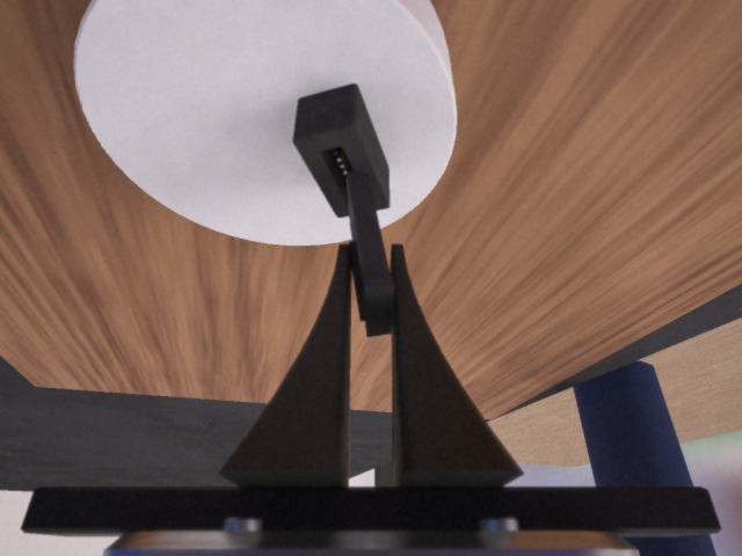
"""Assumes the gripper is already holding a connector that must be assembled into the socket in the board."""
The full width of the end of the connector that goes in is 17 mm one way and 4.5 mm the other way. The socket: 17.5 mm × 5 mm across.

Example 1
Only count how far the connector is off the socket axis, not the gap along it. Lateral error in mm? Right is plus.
3 mm
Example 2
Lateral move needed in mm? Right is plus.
-3 mm
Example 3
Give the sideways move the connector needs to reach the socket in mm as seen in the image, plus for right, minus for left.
-3 mm
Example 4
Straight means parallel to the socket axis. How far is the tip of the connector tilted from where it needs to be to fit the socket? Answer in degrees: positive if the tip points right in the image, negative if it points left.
-9°
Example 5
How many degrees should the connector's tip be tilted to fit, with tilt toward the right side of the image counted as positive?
9°
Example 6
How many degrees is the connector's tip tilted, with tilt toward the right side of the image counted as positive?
-9°
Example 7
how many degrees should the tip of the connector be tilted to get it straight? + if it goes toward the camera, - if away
+2°
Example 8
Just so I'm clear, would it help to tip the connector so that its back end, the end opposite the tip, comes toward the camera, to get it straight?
No
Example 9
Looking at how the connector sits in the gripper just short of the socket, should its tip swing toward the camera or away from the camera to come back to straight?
Its tip should swing 2° toward the camera.
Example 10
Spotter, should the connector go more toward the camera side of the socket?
Yes
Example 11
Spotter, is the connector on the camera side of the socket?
No
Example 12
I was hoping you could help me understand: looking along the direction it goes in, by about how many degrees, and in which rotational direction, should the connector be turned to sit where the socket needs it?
17° counterclockwise
